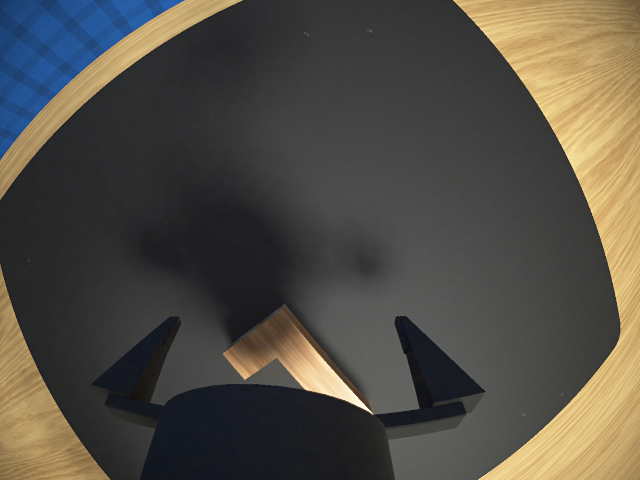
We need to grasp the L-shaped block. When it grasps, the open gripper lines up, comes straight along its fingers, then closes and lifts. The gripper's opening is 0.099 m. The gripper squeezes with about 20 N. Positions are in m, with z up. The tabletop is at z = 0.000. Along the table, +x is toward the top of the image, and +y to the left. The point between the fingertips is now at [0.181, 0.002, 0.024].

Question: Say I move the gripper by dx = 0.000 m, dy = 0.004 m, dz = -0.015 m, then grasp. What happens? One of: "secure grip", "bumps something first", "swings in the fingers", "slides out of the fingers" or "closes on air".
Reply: slides out of the fingers

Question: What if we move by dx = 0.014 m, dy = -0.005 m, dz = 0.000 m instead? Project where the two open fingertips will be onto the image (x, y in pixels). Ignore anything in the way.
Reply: [188, 290] and [407, 287]
